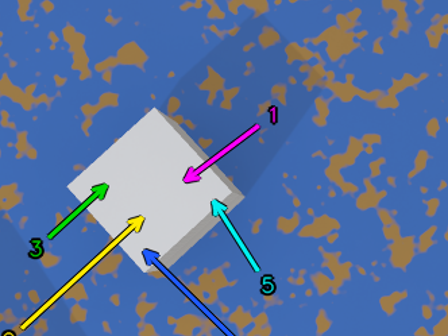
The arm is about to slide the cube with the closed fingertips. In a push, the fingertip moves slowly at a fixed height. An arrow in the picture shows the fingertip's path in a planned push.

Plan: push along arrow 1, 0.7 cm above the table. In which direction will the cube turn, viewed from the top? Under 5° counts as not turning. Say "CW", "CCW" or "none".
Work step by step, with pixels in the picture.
The push goes from (257, 126) to (186, 180).
In the picture, it goes mostly left.
The center of mass is at (161, 192). Projected to the push's height, it's at (168, 193).
The push's line passes through the center of mass.
Pushing left, through the center of mass, slides it with almost no turn.
Answer: none
